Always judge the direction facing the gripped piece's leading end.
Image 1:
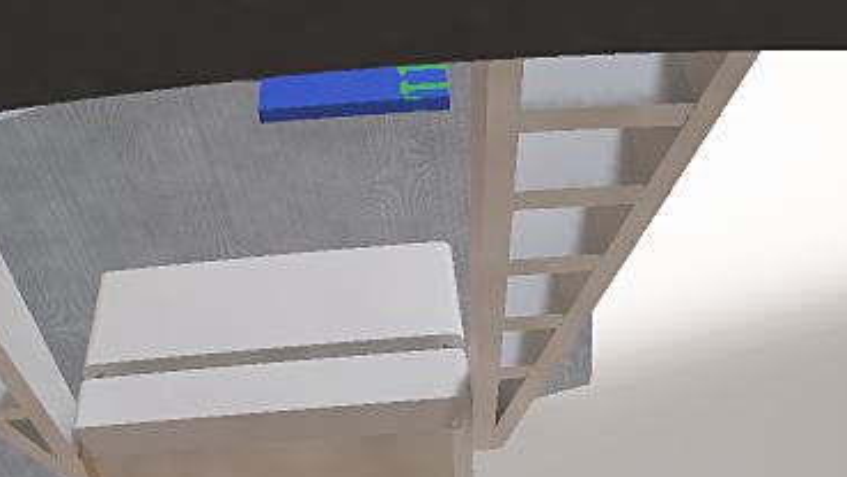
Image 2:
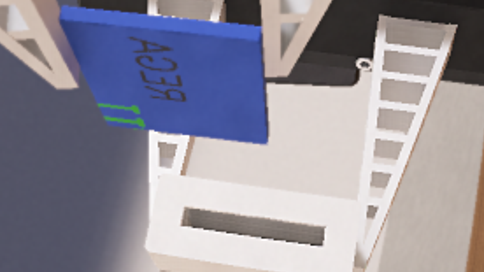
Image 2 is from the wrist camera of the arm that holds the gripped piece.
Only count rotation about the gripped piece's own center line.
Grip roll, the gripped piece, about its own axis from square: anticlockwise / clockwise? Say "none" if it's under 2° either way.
Anticlockwise
